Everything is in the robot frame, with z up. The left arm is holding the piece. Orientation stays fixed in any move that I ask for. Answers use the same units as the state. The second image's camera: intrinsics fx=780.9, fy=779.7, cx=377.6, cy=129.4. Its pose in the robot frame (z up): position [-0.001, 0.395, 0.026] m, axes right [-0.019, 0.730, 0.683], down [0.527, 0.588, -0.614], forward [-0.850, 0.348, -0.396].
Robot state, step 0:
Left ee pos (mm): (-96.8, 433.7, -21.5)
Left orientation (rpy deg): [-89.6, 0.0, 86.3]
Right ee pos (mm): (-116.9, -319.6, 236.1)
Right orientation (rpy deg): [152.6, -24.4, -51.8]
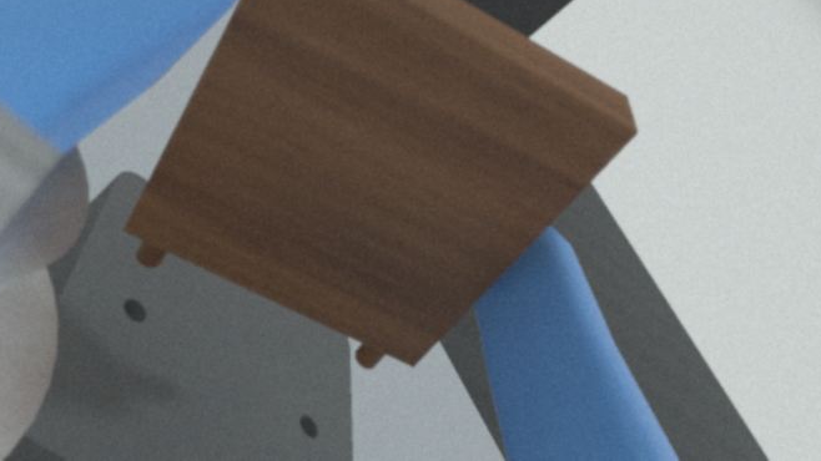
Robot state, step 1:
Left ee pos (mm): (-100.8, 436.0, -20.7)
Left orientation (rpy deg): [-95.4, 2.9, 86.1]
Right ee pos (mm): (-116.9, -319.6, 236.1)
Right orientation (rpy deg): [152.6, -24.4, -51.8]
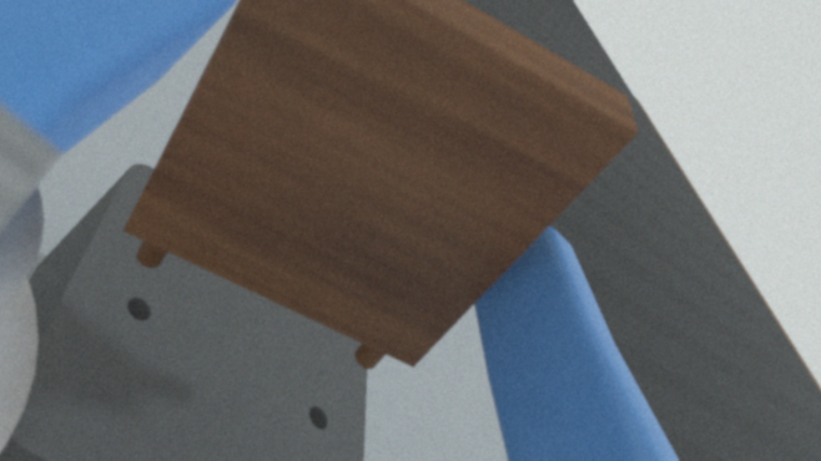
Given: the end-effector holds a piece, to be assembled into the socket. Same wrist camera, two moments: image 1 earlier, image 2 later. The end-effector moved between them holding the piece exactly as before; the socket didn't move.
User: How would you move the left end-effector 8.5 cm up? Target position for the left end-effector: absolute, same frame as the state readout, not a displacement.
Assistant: (-100.8, 436.0, 64.3)
